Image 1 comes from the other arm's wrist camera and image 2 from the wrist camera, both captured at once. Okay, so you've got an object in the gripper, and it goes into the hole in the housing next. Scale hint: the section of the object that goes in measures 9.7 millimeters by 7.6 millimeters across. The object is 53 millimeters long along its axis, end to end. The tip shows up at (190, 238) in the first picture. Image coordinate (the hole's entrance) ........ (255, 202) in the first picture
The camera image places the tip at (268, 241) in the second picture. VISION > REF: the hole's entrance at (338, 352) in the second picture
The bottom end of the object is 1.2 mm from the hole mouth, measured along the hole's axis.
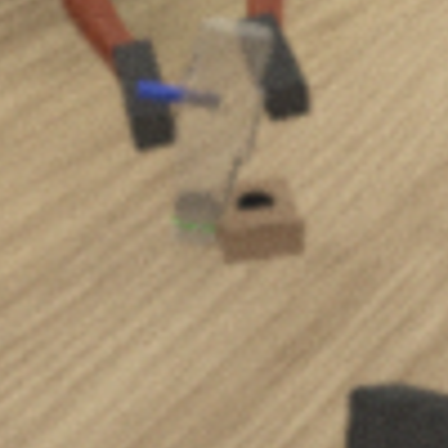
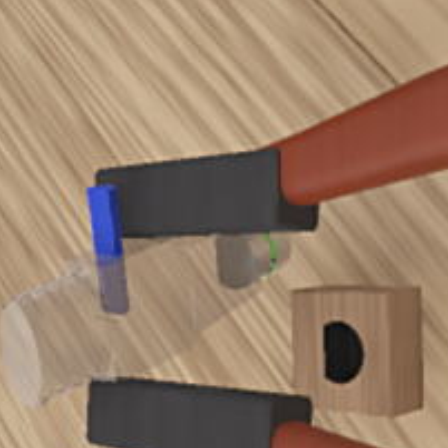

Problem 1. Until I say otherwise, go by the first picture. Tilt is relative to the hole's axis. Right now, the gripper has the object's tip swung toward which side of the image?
Left

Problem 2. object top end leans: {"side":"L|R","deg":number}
{"side":"R","deg":13}

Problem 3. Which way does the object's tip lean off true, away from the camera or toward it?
Toward

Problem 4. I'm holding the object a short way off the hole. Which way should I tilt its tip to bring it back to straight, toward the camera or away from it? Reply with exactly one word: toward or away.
away

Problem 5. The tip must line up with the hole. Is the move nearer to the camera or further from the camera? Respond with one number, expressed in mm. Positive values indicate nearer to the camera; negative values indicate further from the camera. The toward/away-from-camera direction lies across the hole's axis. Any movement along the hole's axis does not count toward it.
-15.0

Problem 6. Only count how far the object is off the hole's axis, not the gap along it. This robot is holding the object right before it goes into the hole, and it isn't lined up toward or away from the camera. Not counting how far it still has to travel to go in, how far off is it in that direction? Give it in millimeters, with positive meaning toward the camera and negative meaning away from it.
+15.0 mm

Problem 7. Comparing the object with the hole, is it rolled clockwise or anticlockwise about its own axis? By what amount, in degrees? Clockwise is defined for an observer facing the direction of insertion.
9° clockwise
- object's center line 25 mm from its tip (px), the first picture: (211, 143)
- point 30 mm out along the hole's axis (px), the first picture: (253, 92)
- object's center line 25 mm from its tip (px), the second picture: (165, 289)
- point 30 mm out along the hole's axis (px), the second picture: (206, 378)
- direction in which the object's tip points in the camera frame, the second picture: [0.78, -0.32, 0.54]
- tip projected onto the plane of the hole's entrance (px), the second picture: (273, 241)
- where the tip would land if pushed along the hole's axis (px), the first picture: (191, 242)
